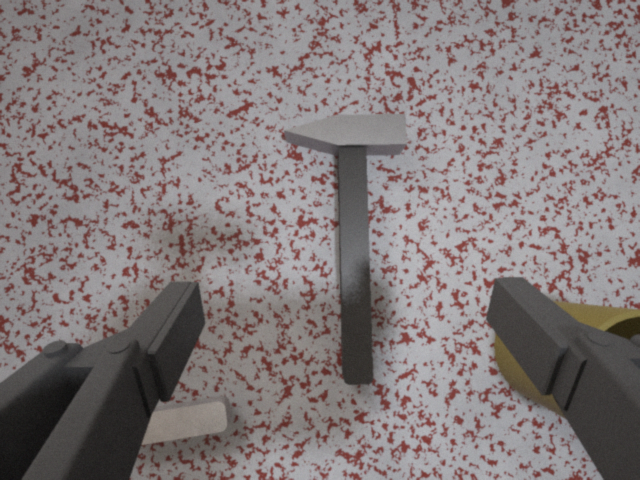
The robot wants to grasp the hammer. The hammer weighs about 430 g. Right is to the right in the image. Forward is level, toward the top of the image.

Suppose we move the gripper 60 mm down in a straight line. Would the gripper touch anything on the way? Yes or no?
No
